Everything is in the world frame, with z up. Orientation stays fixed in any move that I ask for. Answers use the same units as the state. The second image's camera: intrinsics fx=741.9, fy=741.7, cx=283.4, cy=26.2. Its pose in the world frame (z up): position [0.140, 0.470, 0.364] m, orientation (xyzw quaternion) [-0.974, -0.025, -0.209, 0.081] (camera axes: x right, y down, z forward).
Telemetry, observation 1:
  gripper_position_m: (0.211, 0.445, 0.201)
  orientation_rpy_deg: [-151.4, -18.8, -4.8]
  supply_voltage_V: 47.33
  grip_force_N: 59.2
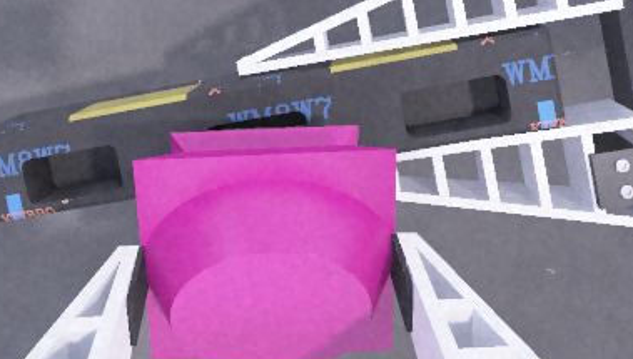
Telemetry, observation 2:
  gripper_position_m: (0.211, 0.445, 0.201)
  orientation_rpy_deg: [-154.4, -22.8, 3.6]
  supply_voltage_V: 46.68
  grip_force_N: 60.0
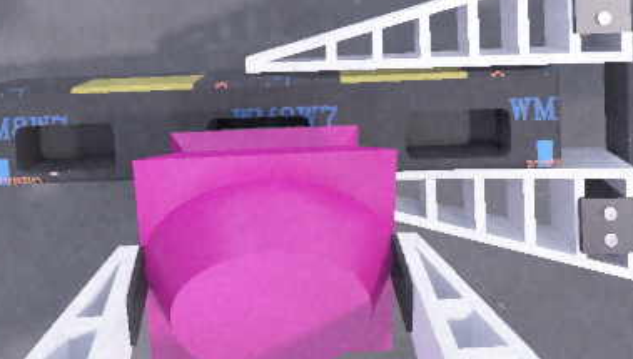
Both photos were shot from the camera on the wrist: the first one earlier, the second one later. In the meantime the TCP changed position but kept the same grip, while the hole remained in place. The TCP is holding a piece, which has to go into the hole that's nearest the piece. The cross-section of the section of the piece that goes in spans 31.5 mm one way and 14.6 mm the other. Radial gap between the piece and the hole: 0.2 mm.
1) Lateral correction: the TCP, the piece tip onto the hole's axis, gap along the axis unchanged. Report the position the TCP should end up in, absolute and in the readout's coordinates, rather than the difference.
(0.209, 0.446, 0.200)
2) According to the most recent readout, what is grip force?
60.0 N
